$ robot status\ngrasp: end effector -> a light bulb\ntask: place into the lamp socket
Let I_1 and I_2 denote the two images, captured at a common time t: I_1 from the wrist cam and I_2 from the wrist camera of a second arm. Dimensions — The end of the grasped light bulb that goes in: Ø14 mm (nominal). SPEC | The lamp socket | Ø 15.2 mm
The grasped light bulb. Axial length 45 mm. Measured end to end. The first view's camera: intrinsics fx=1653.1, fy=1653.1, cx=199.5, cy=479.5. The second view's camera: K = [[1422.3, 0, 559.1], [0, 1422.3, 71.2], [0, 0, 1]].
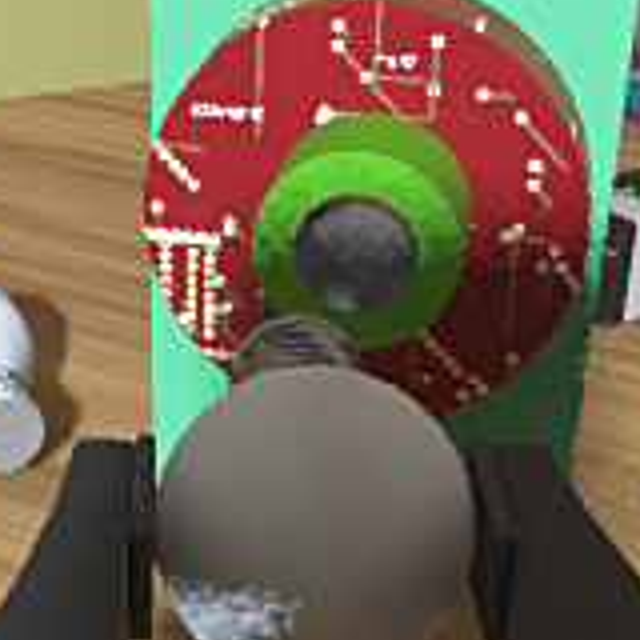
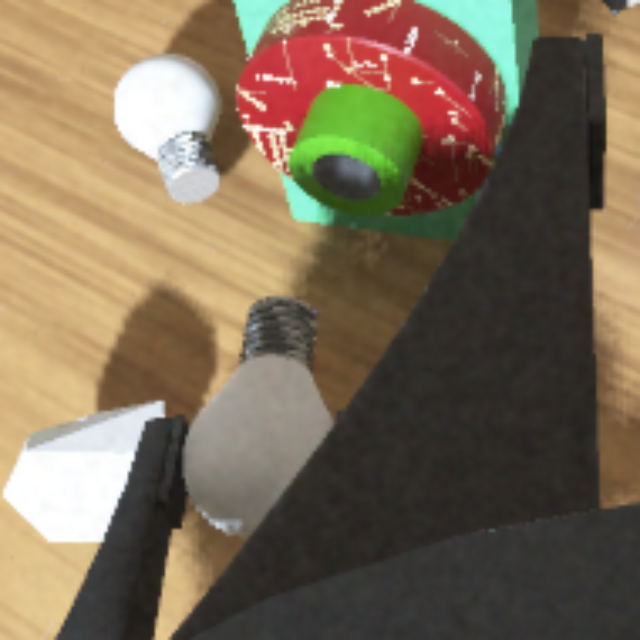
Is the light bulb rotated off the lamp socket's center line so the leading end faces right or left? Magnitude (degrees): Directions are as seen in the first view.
11° left

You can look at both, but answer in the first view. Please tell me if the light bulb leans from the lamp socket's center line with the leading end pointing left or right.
Left

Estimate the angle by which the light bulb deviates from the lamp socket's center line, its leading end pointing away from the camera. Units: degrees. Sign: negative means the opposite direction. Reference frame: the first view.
4

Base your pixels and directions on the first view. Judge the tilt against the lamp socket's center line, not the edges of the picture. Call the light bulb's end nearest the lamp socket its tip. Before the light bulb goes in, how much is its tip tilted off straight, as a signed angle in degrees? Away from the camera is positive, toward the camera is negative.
+4°

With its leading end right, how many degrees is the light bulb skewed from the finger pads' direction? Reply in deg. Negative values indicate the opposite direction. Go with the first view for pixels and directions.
0
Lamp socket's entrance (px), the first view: (355, 253)
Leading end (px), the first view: (295, 373)
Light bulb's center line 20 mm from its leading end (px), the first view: (305, 467)
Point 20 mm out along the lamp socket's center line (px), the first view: (331, 319)
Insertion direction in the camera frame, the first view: [0.21, -0.49, 0.85]
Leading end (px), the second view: (283, 315)
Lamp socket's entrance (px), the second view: (346, 177)
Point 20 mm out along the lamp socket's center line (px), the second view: (317, 252)
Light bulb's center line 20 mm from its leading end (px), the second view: (270, 404)
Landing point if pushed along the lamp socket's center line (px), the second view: (339, 172)
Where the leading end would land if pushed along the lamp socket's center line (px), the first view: (343, 243)
